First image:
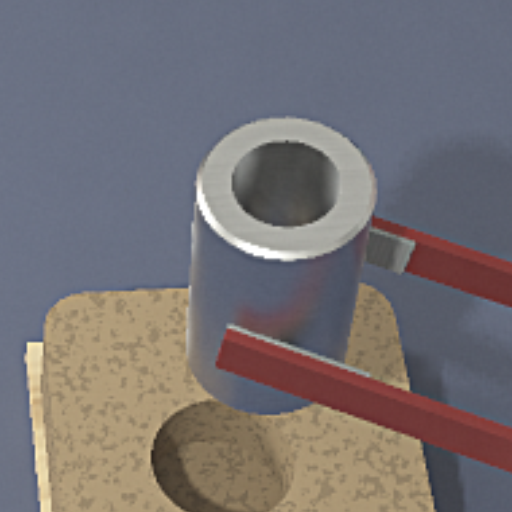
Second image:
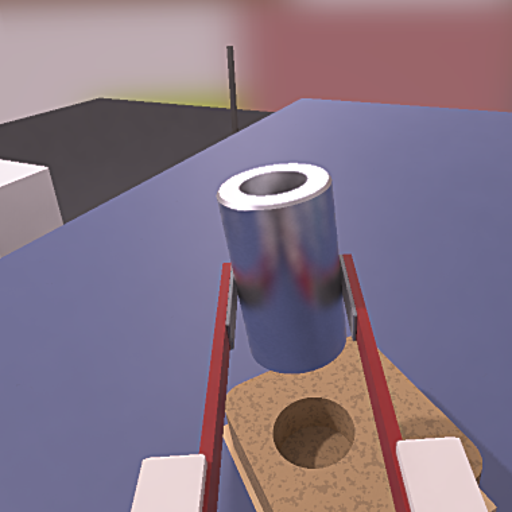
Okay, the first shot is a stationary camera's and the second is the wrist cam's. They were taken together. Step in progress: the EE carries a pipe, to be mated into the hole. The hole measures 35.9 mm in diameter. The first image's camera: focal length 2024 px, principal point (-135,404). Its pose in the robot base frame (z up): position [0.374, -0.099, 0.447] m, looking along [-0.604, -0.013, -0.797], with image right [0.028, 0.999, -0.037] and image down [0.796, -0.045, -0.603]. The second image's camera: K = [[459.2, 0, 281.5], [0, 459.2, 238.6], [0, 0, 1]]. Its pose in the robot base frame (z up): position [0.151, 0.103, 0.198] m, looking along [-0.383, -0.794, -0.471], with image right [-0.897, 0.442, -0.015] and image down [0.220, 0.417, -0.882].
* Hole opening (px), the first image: (222,460)
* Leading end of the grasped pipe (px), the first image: (265,347)
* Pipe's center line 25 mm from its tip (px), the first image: (273,285)
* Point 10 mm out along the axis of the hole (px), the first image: (227,440)
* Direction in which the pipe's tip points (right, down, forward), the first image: [0.10, 0.51, 0.85]
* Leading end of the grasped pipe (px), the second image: (297,338)
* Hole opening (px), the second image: (313,430)
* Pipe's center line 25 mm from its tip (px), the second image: (288,281)
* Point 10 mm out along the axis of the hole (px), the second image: (312,415)
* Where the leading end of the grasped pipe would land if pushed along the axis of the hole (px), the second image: (308,438)
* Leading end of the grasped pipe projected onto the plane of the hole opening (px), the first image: (234,473)
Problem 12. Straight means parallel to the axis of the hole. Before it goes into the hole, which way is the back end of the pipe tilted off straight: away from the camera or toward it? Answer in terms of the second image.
The back end is tilted 3° away from the camera.
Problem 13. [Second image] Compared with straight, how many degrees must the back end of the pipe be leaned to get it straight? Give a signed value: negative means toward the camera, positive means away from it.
-3°
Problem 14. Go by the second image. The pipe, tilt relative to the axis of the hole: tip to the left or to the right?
Right
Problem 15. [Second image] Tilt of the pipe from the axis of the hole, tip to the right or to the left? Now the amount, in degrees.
2 degrees right
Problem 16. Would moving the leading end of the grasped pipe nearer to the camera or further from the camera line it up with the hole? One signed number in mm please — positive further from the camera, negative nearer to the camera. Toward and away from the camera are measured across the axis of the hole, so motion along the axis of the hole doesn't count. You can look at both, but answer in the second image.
4
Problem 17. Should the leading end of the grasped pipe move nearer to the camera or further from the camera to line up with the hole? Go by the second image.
Further
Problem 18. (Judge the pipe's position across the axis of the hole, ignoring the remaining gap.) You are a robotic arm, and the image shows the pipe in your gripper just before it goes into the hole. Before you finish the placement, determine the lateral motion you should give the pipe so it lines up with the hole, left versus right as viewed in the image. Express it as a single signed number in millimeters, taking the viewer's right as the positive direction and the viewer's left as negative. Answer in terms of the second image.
+2 mm
